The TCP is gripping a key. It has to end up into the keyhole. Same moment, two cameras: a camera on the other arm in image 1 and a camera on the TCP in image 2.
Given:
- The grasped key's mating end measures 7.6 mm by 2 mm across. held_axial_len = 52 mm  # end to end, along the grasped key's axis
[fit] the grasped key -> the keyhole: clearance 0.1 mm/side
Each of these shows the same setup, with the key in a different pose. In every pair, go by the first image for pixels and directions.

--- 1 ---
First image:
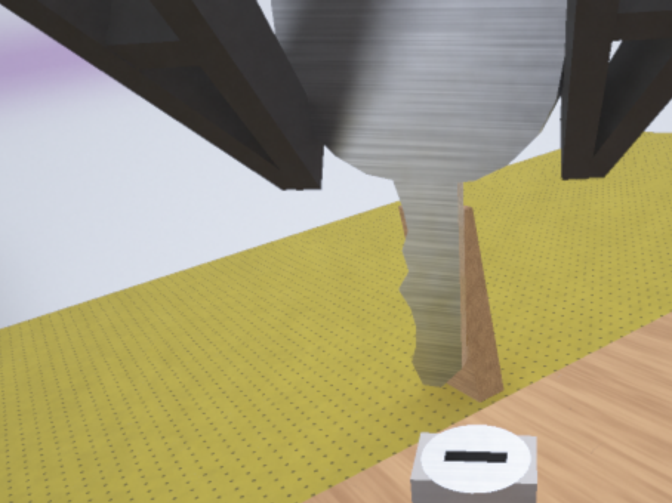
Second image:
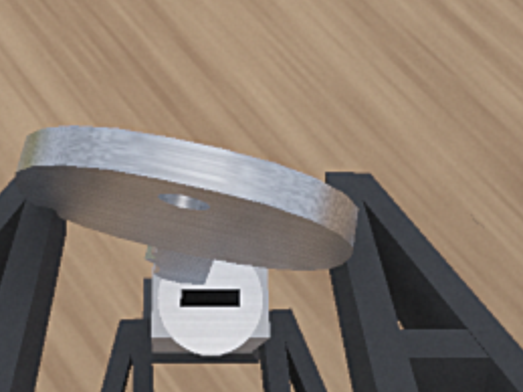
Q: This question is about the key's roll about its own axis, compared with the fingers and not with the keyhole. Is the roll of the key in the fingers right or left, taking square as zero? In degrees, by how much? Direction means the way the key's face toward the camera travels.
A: Left, 11.7°
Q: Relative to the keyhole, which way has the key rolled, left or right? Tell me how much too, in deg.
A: Left, 11.7°
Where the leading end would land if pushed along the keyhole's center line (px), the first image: [438, 447]
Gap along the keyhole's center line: 9.8 mm

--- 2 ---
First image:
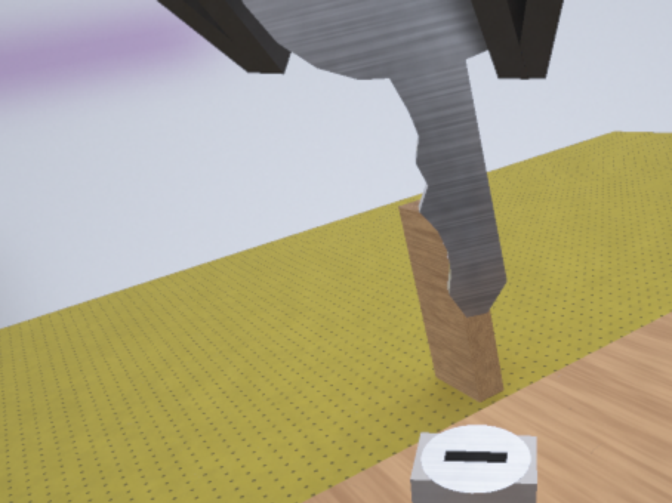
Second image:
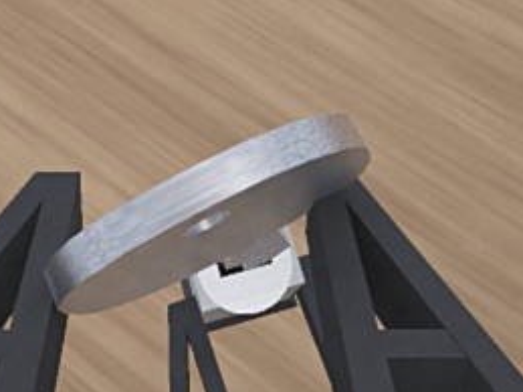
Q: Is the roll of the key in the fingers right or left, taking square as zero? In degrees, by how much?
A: Right, 26.0°
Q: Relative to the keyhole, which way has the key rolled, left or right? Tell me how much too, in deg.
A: Right, 10.5°
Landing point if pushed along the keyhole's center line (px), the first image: [478, 466]
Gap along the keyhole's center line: 20.8 mm

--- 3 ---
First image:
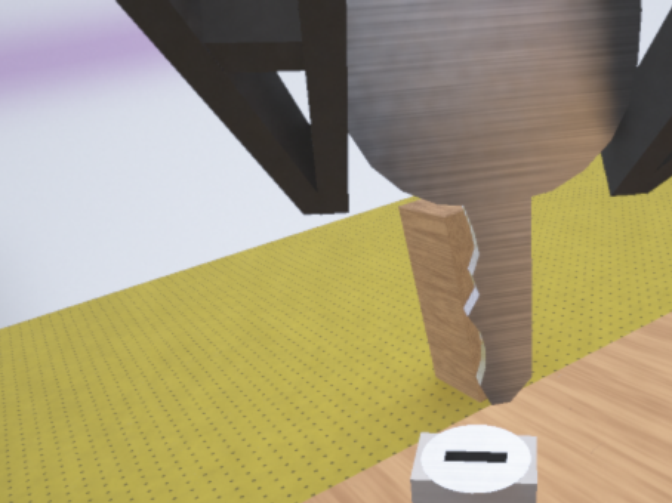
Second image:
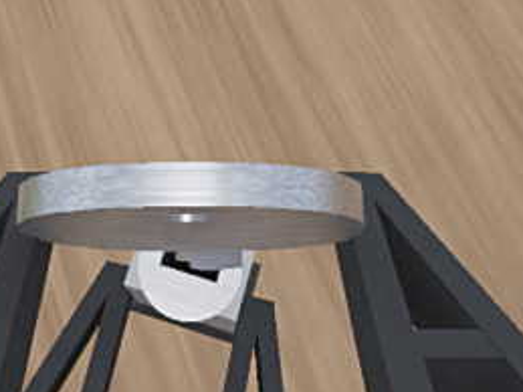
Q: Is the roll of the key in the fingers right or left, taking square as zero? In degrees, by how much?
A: Right, 0.1°
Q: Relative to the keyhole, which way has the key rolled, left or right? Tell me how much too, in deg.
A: Right, 17.0°
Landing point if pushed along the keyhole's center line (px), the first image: [498, 455]
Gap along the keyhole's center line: 8.4 mm

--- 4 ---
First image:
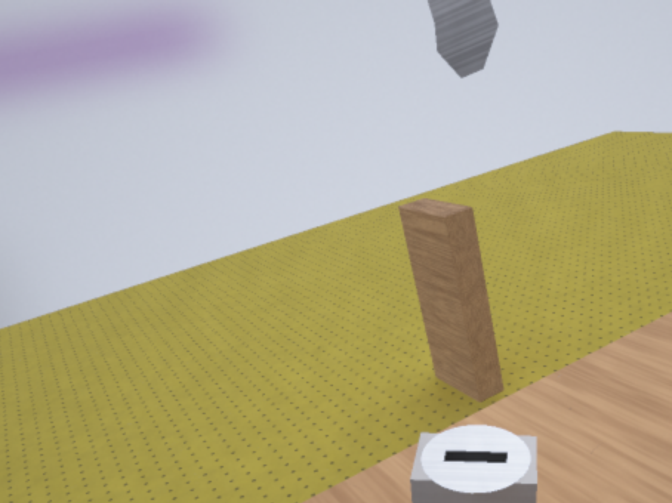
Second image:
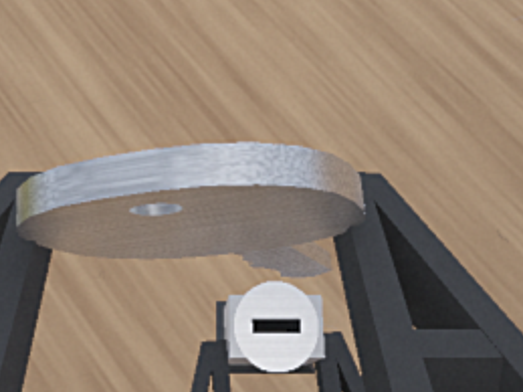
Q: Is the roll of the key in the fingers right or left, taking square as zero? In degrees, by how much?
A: Right, 3.5°
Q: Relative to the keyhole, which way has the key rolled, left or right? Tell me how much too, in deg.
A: Right, 3.5°
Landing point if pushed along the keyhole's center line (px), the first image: [478, 441]
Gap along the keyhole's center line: 43.9 mm

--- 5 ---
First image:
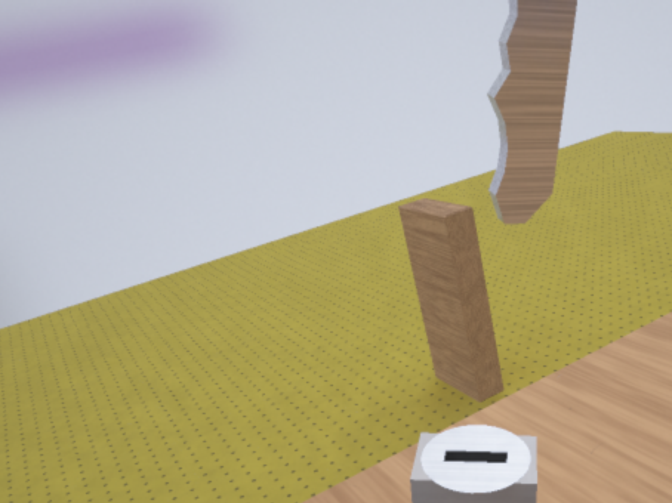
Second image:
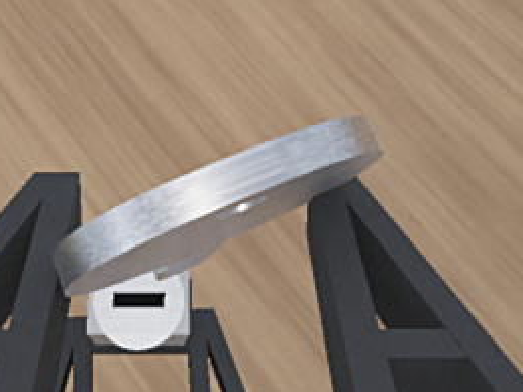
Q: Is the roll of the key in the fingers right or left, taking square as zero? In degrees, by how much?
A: Right, 22.8°
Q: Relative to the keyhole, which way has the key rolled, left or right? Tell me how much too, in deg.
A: Right, 22.9°
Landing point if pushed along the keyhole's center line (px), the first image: [508, 453]
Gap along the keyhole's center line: 30.0 mm
